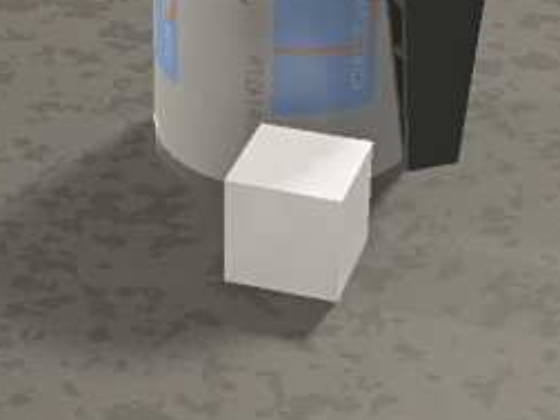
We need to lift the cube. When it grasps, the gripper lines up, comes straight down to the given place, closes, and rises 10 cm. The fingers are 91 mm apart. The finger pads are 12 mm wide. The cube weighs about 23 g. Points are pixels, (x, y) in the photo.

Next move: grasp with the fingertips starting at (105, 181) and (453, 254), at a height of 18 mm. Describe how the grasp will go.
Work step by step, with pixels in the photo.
Way in: clear.
The fingers overlap it by 11 mm from their tips.
Width at the pads: 29 mm
Once gripped, the pads press on it head-on.
Weight: about 23 g
Center of mass: (298, 211), 11 mm horizontally from the middle of where it's gripped
The pads can hold that.
Answer: It's held firmly, and lifts cleanly.
